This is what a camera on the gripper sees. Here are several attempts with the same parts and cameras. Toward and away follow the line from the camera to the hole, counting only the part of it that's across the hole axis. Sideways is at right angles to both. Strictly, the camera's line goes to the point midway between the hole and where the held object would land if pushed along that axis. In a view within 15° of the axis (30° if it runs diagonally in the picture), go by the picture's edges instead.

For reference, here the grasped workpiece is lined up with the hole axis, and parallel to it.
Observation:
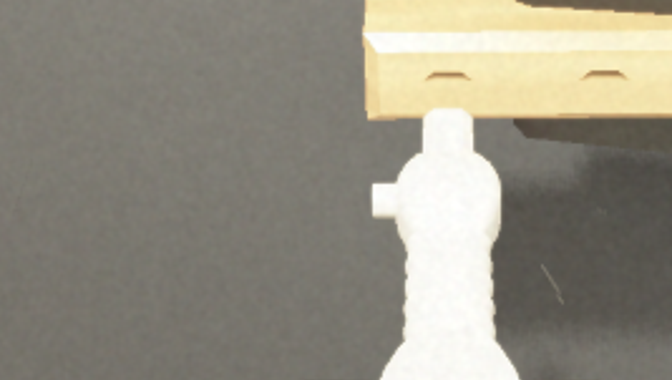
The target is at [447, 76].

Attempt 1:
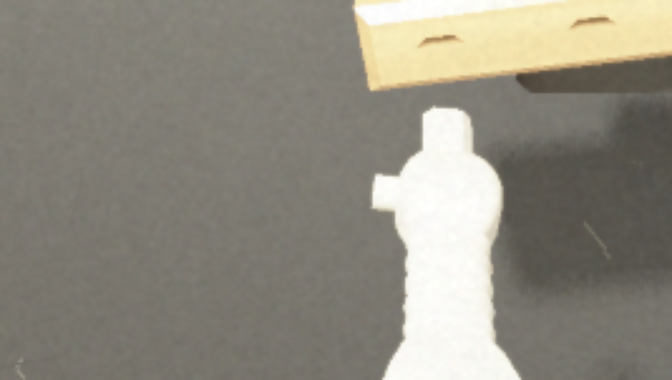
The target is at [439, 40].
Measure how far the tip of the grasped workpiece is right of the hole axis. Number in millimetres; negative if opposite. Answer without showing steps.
0.9
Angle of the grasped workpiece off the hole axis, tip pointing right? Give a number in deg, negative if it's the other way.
0
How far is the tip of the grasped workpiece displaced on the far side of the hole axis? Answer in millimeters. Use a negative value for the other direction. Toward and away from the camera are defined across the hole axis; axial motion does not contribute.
0.9
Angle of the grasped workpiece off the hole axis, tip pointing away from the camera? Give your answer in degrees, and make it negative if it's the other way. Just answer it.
0
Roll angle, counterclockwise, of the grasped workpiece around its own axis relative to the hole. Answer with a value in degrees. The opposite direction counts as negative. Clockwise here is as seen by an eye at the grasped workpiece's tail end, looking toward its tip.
-16
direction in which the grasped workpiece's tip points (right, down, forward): [0.01, -0.50, 0.87]

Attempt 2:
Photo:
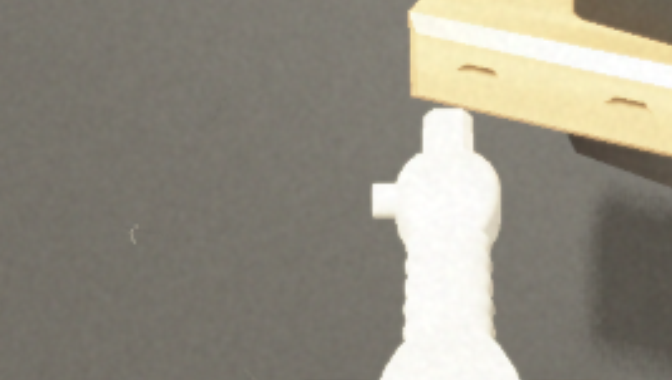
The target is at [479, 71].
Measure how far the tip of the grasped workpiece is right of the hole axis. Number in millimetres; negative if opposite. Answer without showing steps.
0.1
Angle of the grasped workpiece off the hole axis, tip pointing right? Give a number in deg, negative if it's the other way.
-20
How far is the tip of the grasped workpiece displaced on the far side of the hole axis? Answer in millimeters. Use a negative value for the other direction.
0.0
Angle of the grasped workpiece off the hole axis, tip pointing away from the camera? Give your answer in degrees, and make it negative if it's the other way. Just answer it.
13
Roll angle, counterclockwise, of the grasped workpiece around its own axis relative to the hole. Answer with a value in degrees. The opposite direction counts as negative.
0
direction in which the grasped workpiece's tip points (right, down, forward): [0.01, -0.50, 0.87]

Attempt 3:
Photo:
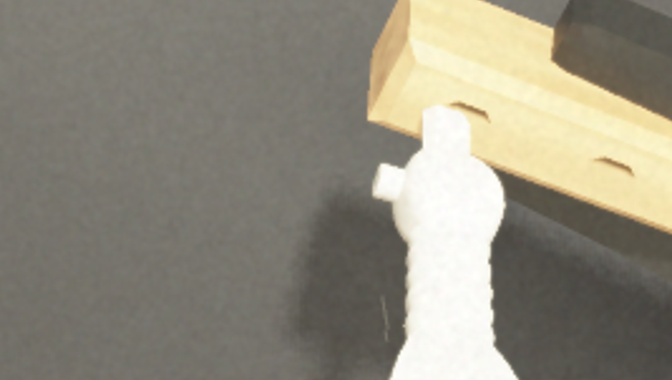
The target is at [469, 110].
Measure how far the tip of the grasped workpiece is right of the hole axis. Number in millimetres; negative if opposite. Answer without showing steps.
-2.4
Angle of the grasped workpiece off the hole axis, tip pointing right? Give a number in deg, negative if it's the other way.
0
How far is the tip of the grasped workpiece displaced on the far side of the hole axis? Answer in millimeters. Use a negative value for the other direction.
0.1
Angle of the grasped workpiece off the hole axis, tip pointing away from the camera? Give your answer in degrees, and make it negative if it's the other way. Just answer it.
0
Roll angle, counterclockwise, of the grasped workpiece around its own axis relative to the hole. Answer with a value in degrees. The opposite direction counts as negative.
5
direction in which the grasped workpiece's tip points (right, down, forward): [0.01, -0.50, 0.87]

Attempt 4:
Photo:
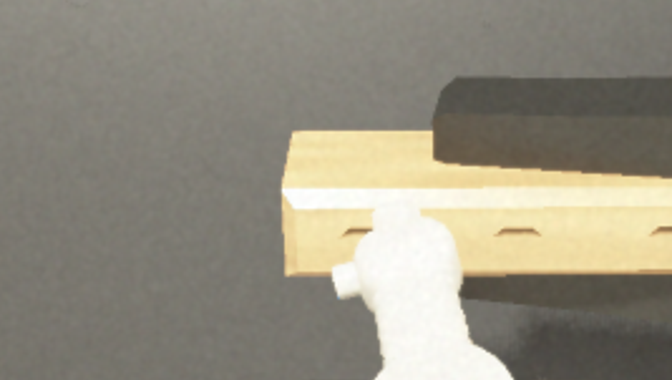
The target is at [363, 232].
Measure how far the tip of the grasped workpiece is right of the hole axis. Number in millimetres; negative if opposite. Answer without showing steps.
3.0
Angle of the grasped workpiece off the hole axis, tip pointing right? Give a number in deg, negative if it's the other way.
-6
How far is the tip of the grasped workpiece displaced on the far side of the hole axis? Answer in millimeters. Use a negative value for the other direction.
-5.7
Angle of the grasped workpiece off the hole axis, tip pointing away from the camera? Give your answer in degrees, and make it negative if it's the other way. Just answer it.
7
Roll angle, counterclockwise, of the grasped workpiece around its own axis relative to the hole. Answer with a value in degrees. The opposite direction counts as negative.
13
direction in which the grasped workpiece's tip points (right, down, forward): [-0.11, -0.27, 0.96]

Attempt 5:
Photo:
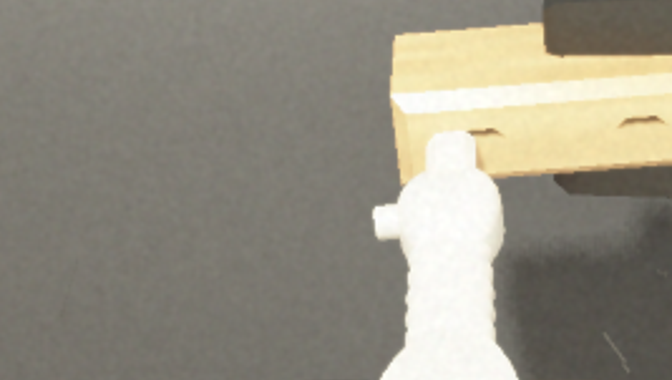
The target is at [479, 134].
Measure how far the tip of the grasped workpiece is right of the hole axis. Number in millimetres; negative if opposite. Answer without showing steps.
-3.1
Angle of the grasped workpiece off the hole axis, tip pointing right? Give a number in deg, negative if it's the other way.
0
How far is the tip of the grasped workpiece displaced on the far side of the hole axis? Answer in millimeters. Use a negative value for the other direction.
0.0
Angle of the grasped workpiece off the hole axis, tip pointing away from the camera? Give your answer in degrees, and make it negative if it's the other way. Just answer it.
0
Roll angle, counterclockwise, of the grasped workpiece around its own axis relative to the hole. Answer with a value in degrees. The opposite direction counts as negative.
2
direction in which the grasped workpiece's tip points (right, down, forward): [0.02, -0.44, 0.90]

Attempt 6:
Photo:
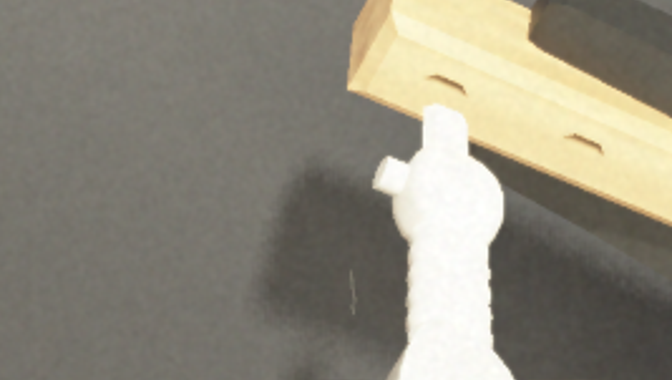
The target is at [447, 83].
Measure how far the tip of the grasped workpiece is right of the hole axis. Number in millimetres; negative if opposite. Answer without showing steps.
0.0
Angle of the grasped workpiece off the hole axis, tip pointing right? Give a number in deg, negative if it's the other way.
0
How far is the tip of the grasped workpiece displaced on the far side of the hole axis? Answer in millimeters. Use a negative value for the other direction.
0.0
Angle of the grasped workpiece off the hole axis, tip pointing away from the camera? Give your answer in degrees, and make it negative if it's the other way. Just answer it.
0
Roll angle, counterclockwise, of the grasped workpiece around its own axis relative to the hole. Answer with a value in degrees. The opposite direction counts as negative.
0
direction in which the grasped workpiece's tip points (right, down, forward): [0.01, -0.50, 0.87]
